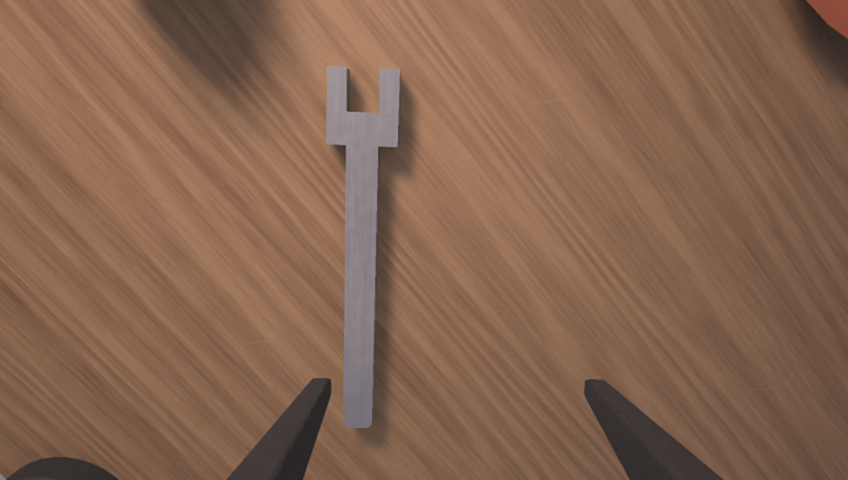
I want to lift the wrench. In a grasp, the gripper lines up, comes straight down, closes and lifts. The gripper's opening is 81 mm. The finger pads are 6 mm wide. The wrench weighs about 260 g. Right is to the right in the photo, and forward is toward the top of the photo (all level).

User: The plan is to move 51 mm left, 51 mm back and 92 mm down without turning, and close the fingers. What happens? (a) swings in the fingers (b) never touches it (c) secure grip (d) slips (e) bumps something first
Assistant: b

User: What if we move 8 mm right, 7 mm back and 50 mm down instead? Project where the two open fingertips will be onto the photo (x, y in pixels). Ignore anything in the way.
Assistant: (375, 342) and (563, 343)

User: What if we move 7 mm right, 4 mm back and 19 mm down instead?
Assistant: (361, 368) and (584, 369)

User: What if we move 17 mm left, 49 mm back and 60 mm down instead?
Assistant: (326, 416) and (498, 417)

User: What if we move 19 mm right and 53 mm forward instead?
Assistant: (388, 222) and (661, 223)

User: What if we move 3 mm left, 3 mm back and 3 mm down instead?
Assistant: (325, 387) and (572, 389)

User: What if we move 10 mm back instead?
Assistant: (332, 415) and (582, 416)

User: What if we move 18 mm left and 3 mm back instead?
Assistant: (277, 394) and (528, 395)

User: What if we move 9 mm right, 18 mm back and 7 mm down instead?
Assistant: (363, 423) and (598, 424)
